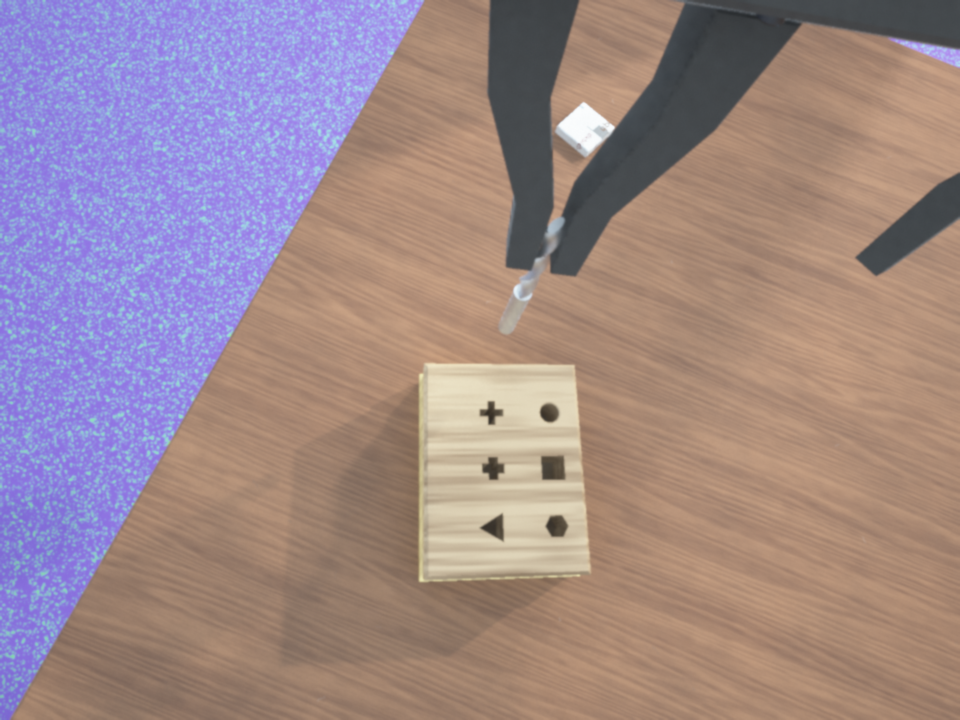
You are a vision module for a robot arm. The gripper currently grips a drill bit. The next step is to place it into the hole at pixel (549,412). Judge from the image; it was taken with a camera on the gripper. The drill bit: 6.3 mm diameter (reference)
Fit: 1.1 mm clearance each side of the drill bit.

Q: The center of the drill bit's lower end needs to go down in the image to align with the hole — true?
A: yes
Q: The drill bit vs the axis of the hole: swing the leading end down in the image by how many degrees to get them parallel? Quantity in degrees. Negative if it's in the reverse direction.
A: 1
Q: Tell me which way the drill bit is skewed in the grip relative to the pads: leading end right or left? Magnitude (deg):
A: 0°
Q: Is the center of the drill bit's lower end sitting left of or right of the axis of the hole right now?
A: left
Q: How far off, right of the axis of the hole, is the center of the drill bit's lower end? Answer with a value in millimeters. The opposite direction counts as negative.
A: -22.2
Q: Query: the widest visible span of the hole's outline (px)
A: 20
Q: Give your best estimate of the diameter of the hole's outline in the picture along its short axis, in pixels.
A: 19
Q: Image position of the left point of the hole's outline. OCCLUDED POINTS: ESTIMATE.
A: x=539, y=412
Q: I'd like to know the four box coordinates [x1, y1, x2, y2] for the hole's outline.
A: [539, 403, 559, 422]
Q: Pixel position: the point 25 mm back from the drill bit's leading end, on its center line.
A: x=517, y=304
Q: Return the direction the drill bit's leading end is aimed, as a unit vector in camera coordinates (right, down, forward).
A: [-0.12, 0.28, 0.95]
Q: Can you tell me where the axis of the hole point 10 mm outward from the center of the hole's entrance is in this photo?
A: x=555, y=407
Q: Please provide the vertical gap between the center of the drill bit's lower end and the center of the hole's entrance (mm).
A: 23.0
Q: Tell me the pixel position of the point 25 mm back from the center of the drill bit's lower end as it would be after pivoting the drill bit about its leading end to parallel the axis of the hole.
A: x=517, y=302
